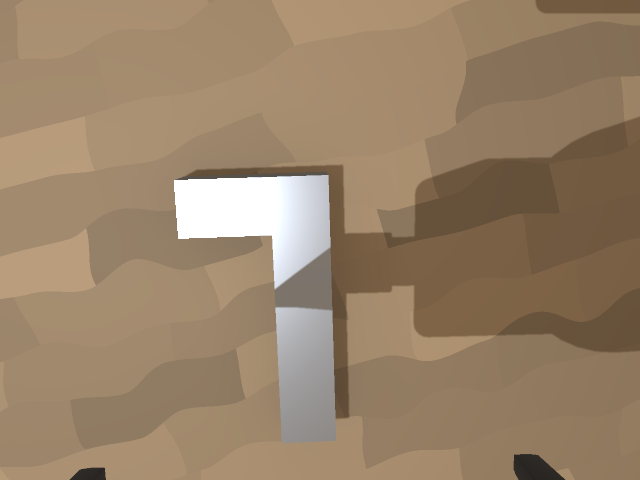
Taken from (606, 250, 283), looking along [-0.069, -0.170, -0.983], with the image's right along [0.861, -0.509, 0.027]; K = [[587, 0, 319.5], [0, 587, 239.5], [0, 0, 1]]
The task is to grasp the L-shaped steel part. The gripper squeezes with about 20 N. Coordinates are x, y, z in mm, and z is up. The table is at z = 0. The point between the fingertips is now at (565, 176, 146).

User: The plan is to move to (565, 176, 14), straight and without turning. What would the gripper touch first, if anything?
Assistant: Nothing

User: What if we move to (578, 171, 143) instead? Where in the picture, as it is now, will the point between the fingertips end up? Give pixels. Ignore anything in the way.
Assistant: (366, 453)

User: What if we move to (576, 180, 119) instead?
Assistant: (337, 390)

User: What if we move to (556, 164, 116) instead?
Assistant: (305, 458)

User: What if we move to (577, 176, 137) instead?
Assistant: (348, 428)

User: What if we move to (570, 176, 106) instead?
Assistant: (323, 391)

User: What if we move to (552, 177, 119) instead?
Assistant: (273, 436)

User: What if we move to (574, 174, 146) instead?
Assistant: (348, 457)
